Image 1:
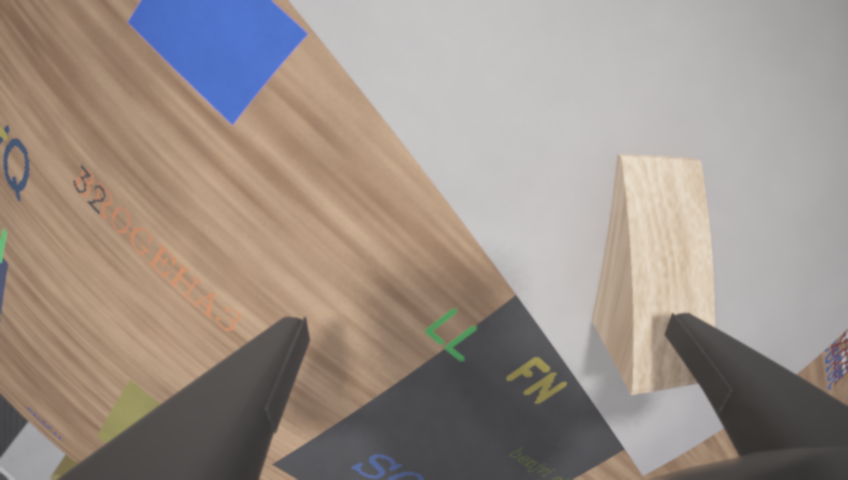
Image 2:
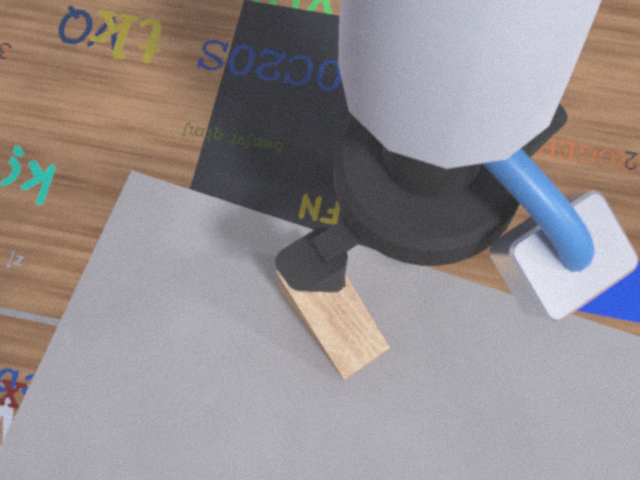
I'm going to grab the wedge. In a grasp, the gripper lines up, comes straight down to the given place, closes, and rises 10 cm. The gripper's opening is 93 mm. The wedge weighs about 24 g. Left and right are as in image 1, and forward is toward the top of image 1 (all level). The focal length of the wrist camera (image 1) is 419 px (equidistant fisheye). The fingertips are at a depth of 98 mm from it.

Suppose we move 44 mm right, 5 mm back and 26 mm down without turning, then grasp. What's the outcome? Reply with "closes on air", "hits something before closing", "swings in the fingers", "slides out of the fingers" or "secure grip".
secure grip

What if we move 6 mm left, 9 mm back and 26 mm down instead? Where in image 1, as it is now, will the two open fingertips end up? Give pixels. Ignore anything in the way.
[315, 302] and [608, 302]

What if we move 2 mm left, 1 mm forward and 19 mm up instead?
[278, 379] and [696, 369]
